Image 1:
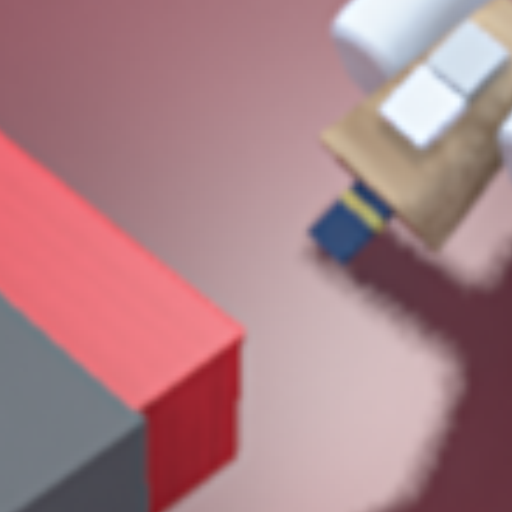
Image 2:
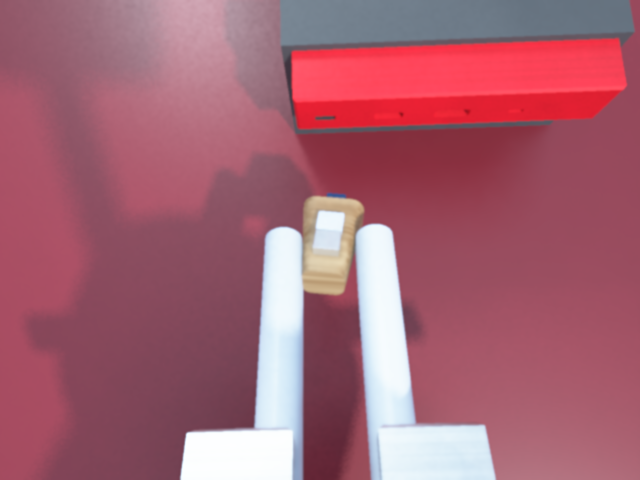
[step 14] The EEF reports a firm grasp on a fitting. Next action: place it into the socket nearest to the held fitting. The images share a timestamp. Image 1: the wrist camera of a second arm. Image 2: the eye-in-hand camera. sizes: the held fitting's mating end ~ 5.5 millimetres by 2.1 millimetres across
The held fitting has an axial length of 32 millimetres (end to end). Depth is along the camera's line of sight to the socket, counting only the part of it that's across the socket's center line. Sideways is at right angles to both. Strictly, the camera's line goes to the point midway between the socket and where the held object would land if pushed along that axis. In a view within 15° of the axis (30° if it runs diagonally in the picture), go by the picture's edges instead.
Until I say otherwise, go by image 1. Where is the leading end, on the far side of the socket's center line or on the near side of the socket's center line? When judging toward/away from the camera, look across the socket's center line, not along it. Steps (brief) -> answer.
Image 1: leading end at [324, 249], socket at [183, 354]
Image 2: leading end at [336, 196], socket at [325, 118]
Let g be the gap along the axis, d the offset away from image 1's camera, and s the offset downward in image 1
s ≈ -0.1 mm
In image 1 it looks 18.0 mm out along the axis: 0.9 g - 0.43 d = 18.0
In image 2 it looks 21.5 mm out along the axis: 0.9 g + 0.37 d + 0.22 s = 21.5
Solving: g = 22.1 mm, d = 4.4 mm
Answer: far side
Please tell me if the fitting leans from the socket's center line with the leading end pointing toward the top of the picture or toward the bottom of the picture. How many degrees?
9 degrees down
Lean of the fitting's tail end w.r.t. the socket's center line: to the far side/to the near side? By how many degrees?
32 degrees to the near side
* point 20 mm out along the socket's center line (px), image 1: [329, 247]
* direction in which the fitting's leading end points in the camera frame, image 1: [-0.71, 0.71, -0.03]
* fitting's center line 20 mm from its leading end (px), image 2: [328, 247]
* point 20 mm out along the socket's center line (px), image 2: [327, 185]
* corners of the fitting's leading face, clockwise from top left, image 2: [326, 192], [346, 194], [346, 199], [326, 198]
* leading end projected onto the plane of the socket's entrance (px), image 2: [333, 123]
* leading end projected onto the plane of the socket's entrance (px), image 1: [166, 364]
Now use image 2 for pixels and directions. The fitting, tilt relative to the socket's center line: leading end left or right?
right
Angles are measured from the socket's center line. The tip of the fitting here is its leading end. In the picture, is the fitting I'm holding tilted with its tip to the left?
No
